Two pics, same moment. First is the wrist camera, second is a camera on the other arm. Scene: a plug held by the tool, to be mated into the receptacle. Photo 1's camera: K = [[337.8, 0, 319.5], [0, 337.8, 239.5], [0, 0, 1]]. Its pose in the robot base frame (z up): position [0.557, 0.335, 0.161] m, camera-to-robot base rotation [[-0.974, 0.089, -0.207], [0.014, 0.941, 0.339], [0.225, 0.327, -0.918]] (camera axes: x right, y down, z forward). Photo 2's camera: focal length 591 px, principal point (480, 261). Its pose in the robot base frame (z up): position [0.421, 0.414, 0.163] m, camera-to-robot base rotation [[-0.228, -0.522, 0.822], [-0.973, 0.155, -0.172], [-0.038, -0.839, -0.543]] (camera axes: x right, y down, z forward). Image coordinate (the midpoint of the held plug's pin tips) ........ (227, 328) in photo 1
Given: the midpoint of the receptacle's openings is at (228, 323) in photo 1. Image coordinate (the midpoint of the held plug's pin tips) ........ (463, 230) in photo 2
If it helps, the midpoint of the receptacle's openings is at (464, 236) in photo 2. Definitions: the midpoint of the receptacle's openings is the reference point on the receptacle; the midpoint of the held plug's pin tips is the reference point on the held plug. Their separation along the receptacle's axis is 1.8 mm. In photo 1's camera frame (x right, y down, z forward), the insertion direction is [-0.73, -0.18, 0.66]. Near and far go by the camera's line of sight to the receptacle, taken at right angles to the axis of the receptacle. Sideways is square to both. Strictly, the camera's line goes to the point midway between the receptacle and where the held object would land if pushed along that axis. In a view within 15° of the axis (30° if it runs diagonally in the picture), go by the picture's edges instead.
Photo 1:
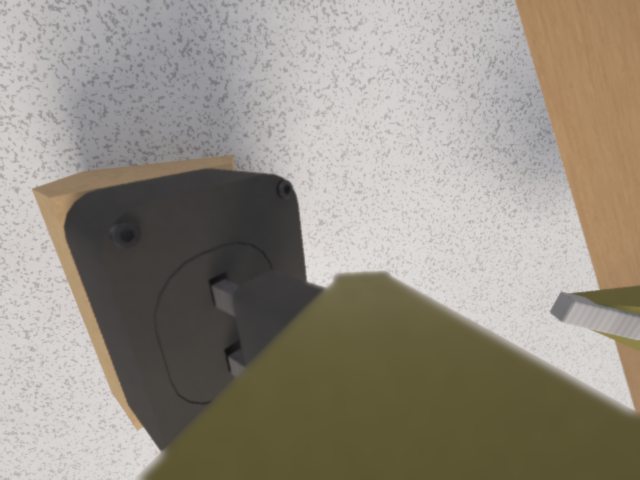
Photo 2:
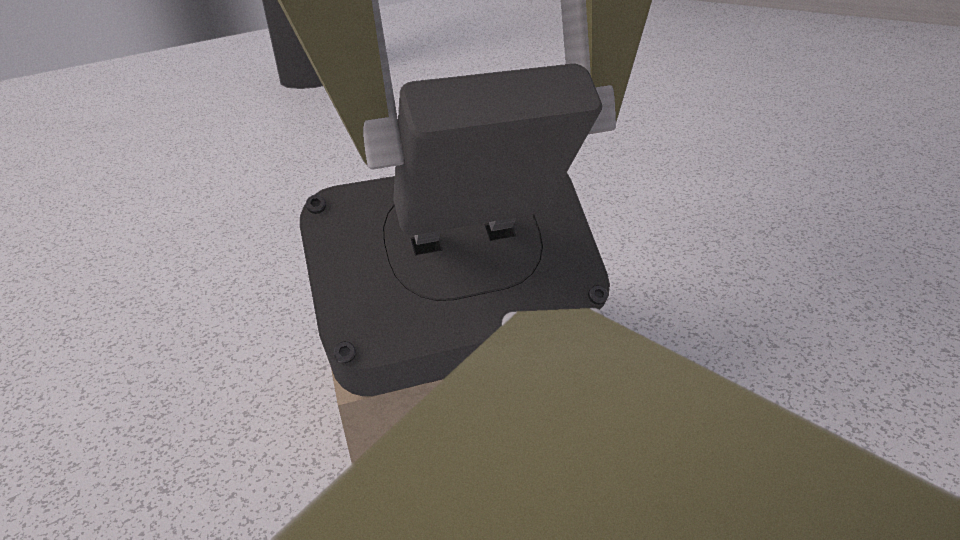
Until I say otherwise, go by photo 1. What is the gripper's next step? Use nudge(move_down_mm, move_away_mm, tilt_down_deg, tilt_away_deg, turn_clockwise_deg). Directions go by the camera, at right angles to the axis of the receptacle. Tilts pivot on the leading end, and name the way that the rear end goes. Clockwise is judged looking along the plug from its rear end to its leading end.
nudge(-1.1, 0.6, 2, 0, 0)
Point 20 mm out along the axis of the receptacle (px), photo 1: (273, 352)
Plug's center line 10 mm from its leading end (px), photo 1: (250, 341)
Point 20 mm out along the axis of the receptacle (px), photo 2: (472, 202)
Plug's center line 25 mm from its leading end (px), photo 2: (477, 186)
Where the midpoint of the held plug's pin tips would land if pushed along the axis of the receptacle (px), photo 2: (462, 233)
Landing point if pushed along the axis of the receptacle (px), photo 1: (224, 326)
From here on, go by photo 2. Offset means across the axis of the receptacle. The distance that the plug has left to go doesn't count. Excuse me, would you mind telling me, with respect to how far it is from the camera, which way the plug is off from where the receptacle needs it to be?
Too far from the camera
